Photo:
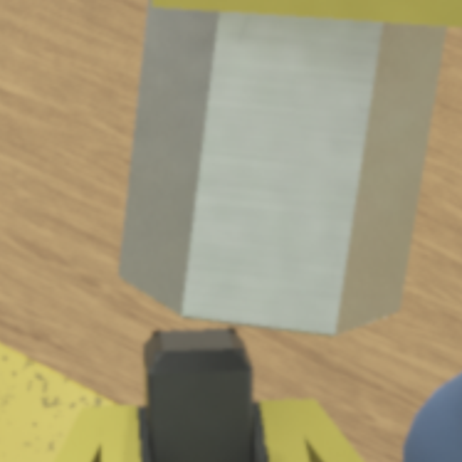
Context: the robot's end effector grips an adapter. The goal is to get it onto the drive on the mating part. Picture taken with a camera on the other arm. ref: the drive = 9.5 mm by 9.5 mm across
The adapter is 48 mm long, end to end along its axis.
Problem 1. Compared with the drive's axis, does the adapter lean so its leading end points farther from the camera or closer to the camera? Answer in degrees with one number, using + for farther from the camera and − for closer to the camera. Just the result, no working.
-1
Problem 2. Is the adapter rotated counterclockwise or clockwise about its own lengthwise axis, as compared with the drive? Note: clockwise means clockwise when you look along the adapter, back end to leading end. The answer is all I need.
Clockwise
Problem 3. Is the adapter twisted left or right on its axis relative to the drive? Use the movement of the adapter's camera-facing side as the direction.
Left
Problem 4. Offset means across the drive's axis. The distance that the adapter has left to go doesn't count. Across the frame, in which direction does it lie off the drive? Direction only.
right
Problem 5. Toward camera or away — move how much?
9.4 mm away from the camera.
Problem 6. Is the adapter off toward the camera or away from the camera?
toward the camera
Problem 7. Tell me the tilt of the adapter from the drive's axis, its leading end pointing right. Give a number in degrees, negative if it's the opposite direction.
-8
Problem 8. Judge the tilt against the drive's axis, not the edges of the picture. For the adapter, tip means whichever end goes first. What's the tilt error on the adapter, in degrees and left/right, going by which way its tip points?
8° left
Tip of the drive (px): (196, 339)
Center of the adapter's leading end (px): (256, 296)
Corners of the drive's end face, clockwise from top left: (151, 328), (234, 325), (243, 350), (155, 354)
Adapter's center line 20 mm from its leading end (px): (289, 56)
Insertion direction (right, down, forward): [0.05, 0.96, 0.27]
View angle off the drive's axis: 73°
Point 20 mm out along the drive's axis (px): (191, 122)
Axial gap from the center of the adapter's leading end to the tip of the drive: 6.7 mm
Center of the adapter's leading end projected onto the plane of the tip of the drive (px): (257, 371)
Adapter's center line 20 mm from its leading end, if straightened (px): (254, 56)
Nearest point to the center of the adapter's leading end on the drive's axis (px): (194, 269)
